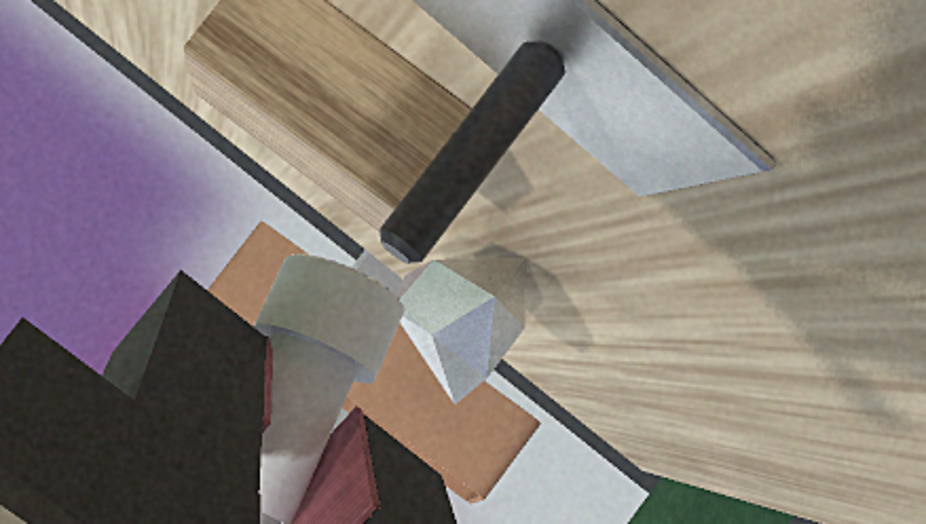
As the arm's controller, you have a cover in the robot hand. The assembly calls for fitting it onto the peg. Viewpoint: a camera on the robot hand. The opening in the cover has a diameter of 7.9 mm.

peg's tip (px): (395, 252)
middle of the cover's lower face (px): (344, 284)
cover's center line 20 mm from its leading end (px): (278, 434)
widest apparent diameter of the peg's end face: 35 px
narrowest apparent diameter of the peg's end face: 7 px
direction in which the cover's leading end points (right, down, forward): [0.40, -0.89, 0.19]
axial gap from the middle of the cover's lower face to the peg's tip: 11 mm
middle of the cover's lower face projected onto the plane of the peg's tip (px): (398, 214)

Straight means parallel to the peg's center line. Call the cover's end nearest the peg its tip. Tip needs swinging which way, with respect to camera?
Toward the camera.

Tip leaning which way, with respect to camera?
Away from the camera.

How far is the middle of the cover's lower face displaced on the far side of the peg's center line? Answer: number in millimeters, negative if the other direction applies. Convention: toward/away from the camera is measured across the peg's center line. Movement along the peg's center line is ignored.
-20

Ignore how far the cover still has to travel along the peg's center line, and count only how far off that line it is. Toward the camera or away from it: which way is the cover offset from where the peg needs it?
Toward

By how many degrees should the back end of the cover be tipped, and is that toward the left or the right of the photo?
13.2°, toward the left.
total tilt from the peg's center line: 15.4°
